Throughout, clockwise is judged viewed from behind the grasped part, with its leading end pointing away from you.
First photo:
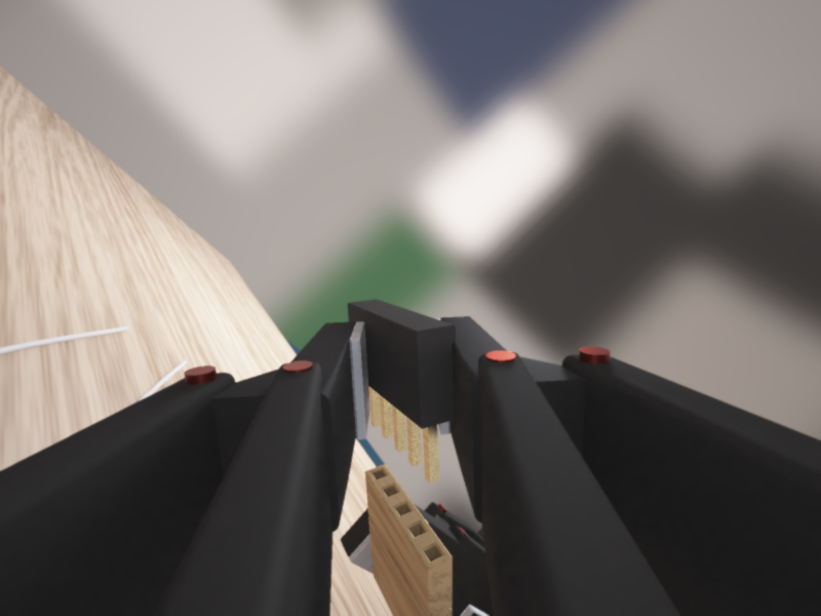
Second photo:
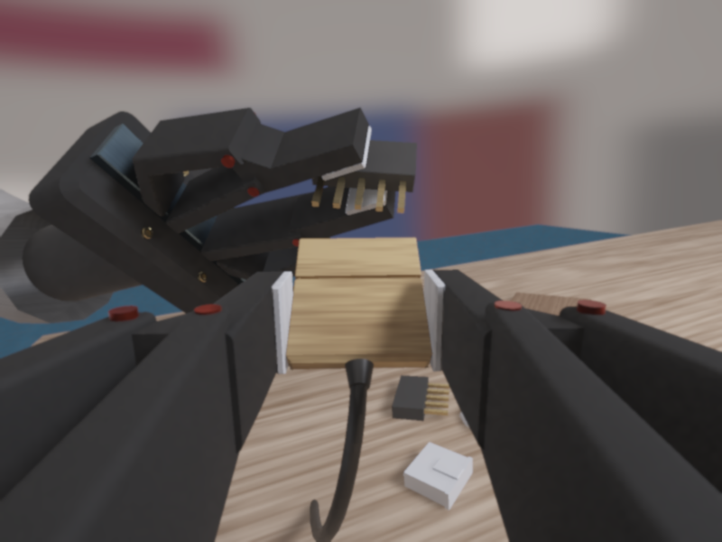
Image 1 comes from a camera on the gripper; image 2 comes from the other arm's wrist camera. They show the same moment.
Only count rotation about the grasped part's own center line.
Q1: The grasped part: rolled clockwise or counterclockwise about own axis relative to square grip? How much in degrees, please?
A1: 25.2° counterclockwise
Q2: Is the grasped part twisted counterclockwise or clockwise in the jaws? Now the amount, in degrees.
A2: 25.2° counterclockwise
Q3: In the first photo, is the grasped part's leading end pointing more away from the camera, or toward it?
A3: away
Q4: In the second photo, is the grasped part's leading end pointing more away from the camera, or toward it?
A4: toward
